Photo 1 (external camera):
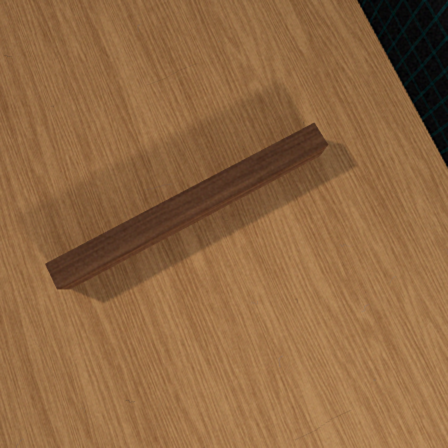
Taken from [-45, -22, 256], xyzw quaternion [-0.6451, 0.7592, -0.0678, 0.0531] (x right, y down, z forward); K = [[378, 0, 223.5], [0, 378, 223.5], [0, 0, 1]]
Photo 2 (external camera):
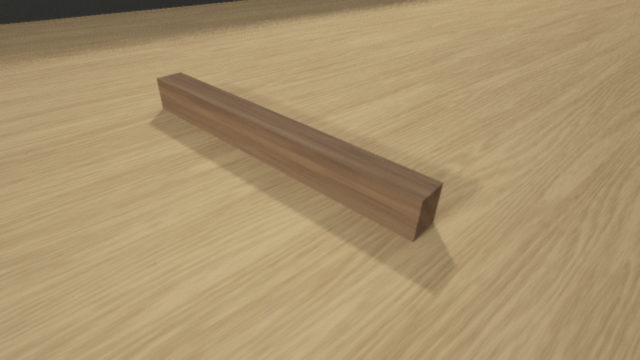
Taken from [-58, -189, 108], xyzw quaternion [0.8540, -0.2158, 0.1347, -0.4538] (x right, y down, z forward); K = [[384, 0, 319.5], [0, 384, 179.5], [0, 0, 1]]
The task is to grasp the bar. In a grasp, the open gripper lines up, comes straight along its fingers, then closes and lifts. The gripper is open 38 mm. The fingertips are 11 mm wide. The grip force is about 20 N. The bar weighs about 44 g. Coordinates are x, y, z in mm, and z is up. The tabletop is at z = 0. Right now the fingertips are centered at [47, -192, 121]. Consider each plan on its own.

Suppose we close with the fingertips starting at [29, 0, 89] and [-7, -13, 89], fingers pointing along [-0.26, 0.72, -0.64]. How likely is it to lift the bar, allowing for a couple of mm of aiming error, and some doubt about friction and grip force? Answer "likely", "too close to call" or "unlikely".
unlikely

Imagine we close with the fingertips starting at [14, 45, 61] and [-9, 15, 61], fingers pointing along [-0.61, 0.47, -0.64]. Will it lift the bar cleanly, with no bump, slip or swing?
No.

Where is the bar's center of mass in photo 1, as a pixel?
[192, 206]

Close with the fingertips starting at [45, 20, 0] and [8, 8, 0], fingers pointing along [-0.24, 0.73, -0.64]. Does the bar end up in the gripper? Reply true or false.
false

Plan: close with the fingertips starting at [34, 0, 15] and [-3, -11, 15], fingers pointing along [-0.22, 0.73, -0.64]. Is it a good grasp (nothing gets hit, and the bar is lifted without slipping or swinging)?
Yes.

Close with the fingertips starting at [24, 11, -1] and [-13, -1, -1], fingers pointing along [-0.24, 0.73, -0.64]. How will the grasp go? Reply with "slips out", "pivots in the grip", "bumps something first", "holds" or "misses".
bumps something first
